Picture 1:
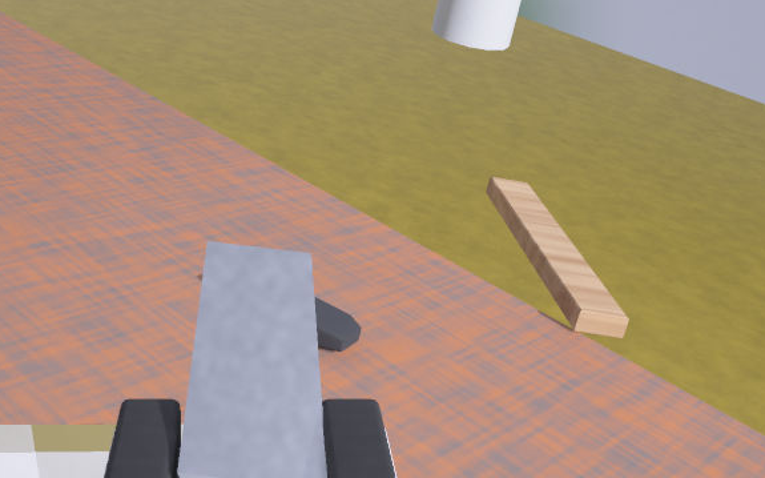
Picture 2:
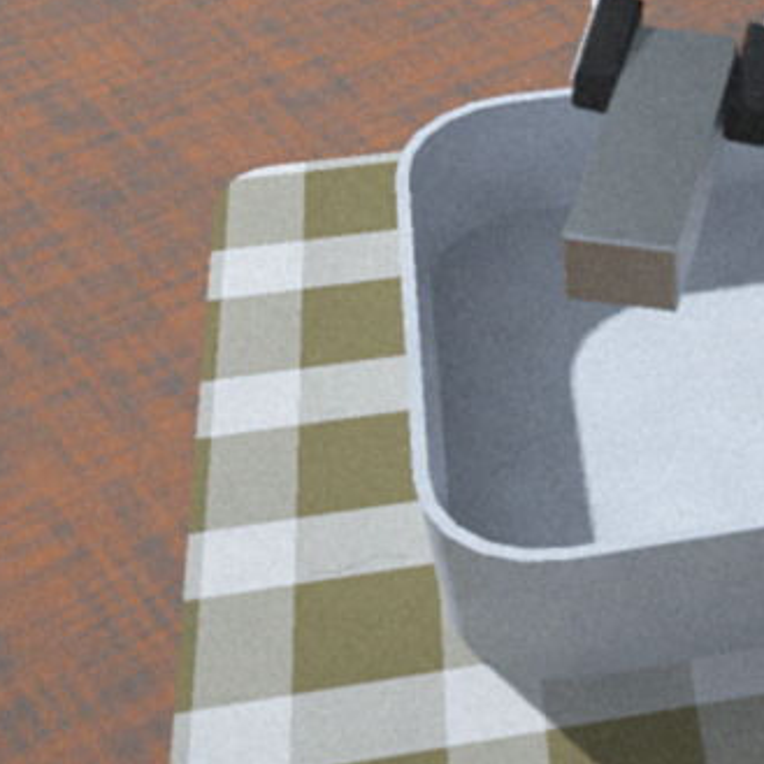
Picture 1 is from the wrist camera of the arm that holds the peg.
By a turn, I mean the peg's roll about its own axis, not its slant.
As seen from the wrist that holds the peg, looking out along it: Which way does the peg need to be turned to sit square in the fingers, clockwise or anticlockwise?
anticlockwise
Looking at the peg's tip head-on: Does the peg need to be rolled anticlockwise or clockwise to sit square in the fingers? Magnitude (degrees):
clockwise, 7°
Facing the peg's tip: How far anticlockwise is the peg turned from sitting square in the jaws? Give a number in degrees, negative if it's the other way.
7
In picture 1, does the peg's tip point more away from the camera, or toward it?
away
